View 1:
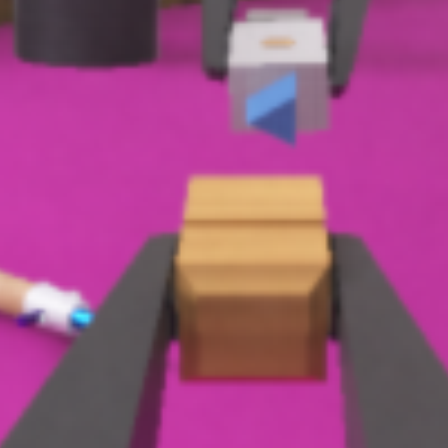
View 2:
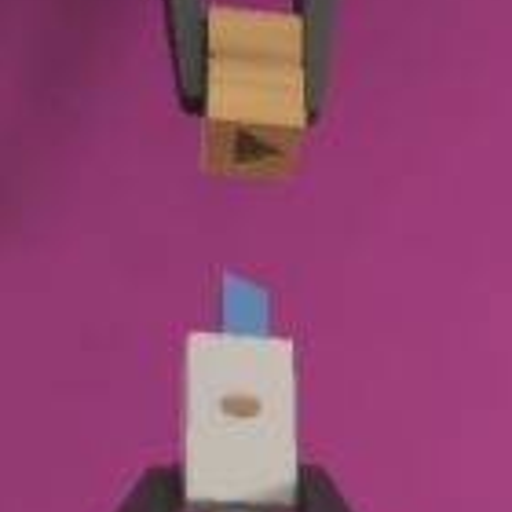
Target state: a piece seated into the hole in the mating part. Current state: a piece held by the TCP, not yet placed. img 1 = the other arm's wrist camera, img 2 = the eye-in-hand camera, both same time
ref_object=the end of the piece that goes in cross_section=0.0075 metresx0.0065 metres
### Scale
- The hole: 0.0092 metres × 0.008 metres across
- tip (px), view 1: (279, 122)
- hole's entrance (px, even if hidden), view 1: (255, 230)
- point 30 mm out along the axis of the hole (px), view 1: (257, 138)
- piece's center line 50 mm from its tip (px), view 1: (277, 24)
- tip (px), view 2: (235, 287)
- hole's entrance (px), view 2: (250, 151)
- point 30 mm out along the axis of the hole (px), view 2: (252, 323)
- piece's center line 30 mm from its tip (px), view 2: (235, 491)
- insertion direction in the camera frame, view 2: [-0.01, -0.91, 0.41]
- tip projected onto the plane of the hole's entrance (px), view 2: (235, 134)
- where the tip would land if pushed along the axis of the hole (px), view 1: (281, 201)

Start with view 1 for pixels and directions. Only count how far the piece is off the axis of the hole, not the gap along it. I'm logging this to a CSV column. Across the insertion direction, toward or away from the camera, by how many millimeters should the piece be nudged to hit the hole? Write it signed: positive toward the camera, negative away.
-3.4

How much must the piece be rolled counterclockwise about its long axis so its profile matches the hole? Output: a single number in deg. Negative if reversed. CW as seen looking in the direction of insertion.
+1
